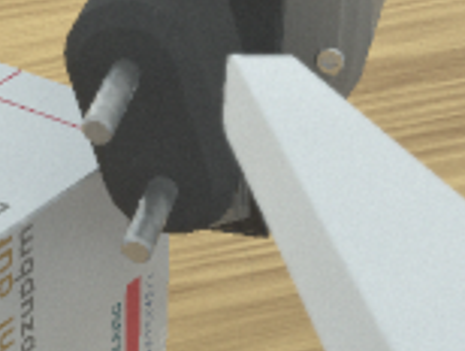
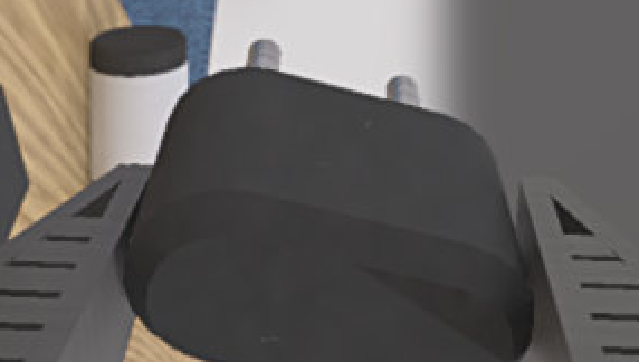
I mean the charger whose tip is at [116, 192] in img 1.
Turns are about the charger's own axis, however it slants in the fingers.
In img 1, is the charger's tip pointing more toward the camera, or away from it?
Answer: Toward

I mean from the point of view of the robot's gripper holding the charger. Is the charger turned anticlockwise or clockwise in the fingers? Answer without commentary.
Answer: Clockwise

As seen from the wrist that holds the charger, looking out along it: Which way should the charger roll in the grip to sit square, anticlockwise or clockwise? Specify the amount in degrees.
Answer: 17 degrees anticlockwise

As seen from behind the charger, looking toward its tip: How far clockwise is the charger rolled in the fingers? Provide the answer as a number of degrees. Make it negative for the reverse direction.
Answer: 17
